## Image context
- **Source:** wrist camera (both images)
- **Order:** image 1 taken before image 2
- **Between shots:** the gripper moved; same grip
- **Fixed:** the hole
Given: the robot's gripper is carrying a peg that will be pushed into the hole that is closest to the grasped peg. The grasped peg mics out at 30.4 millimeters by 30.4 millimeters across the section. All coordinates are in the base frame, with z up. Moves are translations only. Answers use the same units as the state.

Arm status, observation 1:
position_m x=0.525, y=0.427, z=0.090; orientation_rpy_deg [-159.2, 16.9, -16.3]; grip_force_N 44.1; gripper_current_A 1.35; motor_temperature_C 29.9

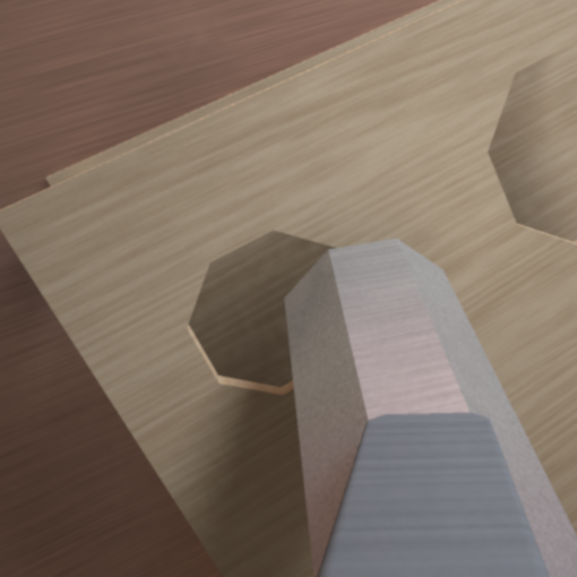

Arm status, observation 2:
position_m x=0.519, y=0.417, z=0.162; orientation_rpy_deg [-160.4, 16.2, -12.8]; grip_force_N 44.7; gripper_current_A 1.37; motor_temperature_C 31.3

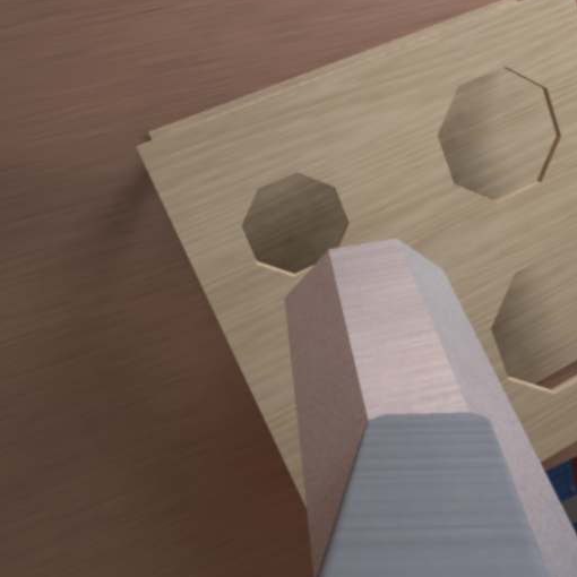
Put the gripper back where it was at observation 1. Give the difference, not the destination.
x=0.006, y=0.010, z=-0.072
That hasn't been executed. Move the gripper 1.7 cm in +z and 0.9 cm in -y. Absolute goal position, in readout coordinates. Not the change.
x=0.519, y=0.408, z=0.179
